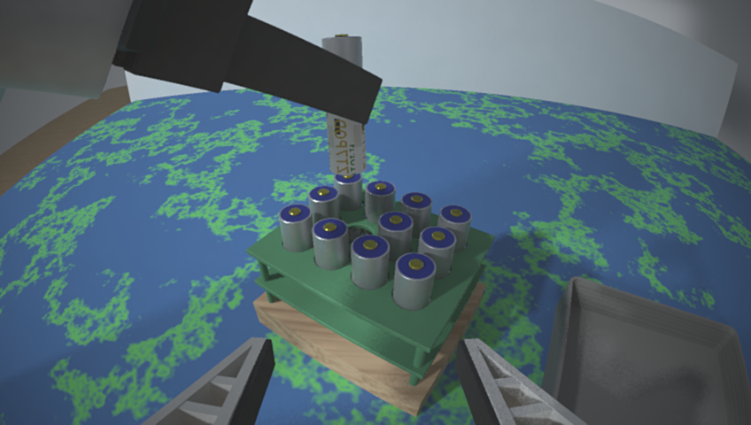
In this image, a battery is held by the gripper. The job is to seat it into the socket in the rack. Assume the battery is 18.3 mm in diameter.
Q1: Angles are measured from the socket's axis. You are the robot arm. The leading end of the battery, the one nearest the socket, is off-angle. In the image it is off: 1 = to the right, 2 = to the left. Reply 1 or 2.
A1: 1
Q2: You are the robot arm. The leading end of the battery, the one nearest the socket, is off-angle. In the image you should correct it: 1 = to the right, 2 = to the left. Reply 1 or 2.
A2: 2
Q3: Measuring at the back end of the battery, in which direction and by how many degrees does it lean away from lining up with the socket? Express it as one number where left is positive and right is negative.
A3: +2°
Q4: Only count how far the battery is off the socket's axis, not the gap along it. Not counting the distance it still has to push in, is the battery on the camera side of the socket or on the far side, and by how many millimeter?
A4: On the camera side, 3.6 mm.
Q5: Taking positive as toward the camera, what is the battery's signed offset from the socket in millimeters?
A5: +3.6 mm
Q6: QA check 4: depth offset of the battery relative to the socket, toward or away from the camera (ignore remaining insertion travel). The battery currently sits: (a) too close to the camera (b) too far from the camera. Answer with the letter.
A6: a
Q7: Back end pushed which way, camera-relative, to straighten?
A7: Toward the camera.
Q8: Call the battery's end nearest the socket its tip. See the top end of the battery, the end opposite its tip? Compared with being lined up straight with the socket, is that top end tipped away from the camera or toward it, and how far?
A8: Away from the camera, 7 degrees.
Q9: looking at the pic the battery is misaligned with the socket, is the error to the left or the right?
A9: to the left
